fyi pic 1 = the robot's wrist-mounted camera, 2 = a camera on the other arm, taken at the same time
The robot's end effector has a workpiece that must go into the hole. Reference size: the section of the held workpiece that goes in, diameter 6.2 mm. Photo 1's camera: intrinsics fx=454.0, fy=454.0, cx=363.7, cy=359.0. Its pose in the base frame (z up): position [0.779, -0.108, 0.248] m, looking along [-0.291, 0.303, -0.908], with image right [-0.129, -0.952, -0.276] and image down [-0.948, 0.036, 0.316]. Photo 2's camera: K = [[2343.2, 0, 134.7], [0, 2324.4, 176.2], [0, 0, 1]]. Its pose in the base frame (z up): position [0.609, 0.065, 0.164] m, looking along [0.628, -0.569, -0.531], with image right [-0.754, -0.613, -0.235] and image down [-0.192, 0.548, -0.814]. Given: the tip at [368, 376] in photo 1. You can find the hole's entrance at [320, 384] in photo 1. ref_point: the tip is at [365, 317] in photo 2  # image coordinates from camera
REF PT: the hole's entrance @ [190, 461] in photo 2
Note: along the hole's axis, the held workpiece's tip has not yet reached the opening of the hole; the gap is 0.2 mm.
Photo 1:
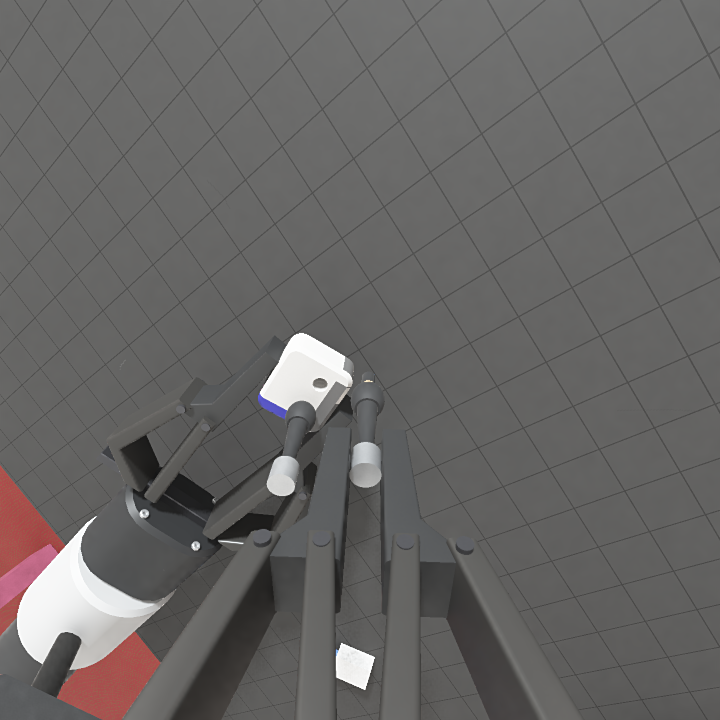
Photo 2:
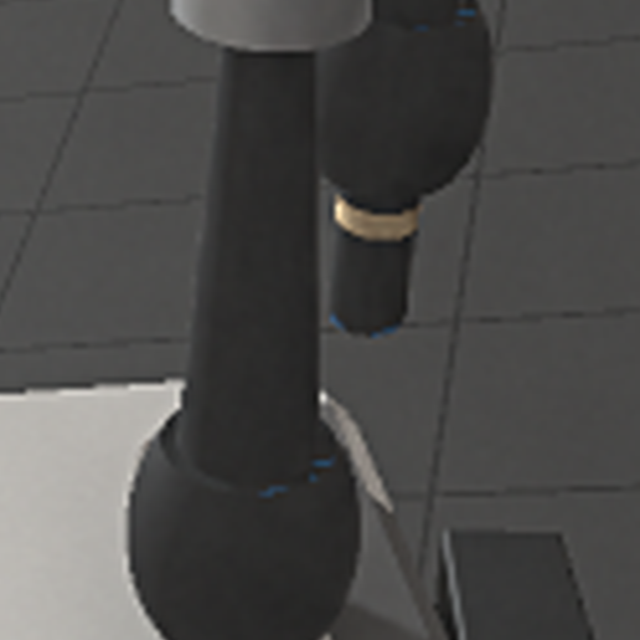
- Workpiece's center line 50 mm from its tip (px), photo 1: [366, 441]
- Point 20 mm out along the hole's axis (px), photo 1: [314, 406]
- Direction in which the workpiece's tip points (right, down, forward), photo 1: [0.02, -0.46, 0.89]
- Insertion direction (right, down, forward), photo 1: [0.04, -0.44, 0.90]
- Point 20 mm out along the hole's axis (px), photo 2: [199, 219]
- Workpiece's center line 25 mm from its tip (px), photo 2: [398, 31]
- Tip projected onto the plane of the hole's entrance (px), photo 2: [365, 320]
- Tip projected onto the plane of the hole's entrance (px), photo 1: [368, 376]
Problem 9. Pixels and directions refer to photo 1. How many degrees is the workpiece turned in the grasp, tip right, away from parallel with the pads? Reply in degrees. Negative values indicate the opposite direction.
0
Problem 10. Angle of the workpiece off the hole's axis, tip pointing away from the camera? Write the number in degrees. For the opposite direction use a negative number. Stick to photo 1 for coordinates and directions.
-1
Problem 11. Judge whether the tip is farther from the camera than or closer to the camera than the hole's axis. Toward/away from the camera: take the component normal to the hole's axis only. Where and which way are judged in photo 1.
Closer
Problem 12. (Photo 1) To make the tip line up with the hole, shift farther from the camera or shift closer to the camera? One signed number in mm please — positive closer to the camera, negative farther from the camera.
-8.8
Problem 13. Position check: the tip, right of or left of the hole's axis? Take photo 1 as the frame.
Right
